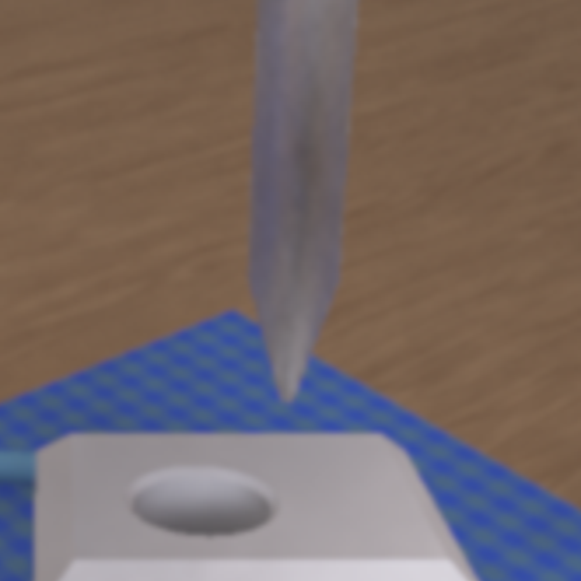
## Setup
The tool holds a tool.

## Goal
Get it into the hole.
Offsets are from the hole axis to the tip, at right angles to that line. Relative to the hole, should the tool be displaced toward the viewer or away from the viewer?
Toward the viewer
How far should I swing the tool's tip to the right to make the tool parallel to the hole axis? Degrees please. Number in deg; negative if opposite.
-1
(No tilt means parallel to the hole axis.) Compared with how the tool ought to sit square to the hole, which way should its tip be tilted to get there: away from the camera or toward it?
Toward it
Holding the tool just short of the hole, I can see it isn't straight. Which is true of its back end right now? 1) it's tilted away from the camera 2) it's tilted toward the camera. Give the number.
2
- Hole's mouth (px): (201, 499)
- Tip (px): (286, 398)
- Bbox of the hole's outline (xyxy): [132, 469, 272, 532]
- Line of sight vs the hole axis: 63°
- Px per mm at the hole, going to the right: 16.7
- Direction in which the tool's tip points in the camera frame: [0.03, 0.90, 0.44]
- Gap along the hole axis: 4 mm
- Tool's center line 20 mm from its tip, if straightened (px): (308, 77)
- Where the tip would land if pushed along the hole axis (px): (282, 462)
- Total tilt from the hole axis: 5°
